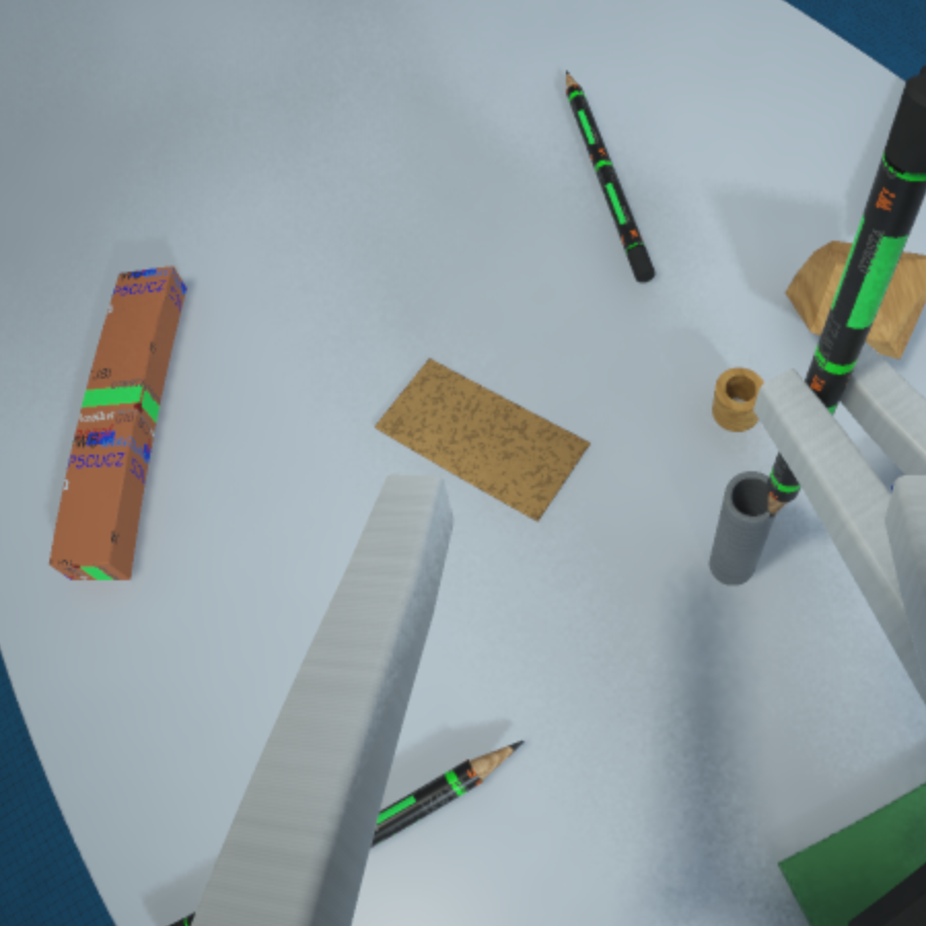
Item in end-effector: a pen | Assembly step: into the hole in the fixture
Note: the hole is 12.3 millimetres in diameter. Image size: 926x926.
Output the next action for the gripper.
Tilt the pen's back end 2 degrees towards the camera, pivoting on its lower end. Shift the pen 6.7 mm left and 5.4 mm away from the camera. Then guide it straight in.
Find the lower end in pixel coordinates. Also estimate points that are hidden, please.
(770, 516)
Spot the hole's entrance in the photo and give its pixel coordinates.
(752, 495)
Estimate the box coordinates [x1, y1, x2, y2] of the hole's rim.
[732, 476, 773, 515]
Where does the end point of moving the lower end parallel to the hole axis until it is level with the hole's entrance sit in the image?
(769, 519)
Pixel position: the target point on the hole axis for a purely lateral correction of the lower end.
(753, 493)
